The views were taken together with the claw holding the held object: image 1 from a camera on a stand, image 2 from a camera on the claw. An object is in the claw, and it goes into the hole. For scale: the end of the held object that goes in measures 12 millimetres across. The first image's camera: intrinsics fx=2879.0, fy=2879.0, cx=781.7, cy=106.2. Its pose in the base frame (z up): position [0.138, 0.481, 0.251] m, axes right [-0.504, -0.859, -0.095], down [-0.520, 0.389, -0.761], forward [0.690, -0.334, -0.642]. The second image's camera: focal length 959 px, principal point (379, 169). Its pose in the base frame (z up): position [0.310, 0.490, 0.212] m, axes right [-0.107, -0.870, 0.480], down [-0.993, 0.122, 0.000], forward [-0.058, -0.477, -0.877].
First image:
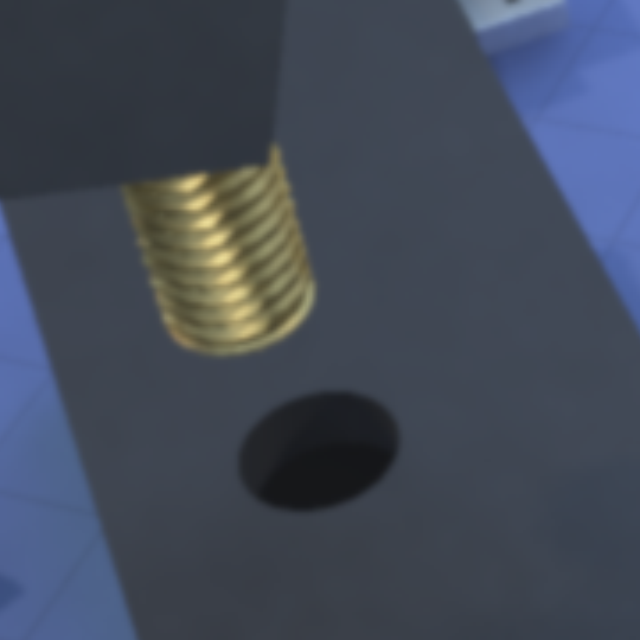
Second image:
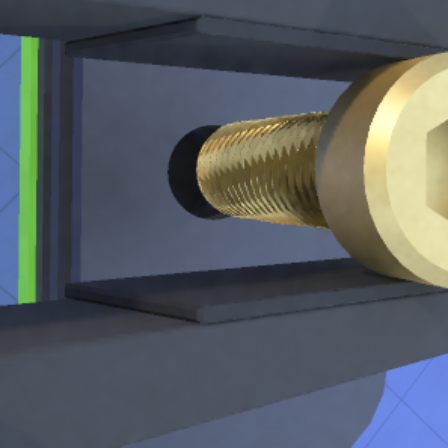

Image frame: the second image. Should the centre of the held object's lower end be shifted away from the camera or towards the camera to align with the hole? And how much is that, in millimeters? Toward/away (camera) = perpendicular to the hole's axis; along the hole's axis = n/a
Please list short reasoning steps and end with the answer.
The second image: tip at (240, 170), hole at (214, 172)
The first image: tip at (241, 306), hole at (318, 450)
Let g be the gap along the axis, d the offset away from the second image's camera, and s the offset downward in the second image
s ≈ -0.3 mm
In the second image it looks 3.2 mm out along the axis: 0.33 g + 0.95 d = 3.2
In the first image it looks 12.4 mm out along the axis: 0.71 g + 0.06 d - 0.7 s = 12.4
Solving: g = 17.4 mm, d = -2.7 mm
So: 2.7 mm away
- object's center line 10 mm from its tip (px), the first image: (212, 211)
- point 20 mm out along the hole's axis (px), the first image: (267, 272)
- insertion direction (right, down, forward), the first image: [0.09, 0.76, 0.64]
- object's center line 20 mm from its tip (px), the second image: (307, 170)
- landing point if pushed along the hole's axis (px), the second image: (196, 170)
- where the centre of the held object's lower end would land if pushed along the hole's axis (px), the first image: (287, 458)
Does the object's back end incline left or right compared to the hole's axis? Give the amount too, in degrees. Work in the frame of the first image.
0 degrees
